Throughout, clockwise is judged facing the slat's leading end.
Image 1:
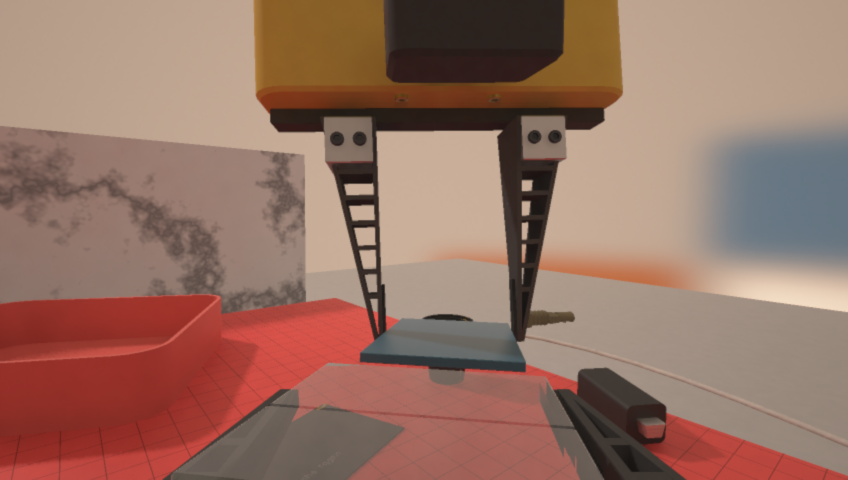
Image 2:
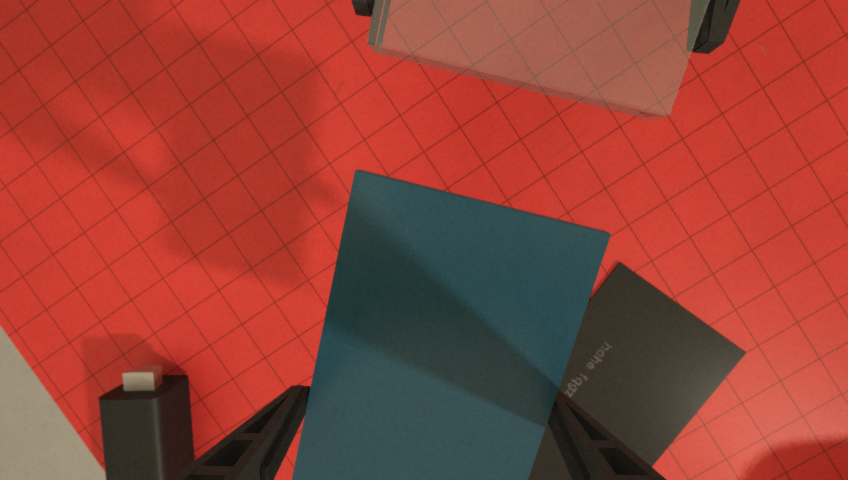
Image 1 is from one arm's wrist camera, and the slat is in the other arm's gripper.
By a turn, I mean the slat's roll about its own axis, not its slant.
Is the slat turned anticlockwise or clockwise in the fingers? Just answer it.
Clockwise
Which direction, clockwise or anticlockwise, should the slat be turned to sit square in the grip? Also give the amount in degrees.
Anticlockwise, 4 degrees
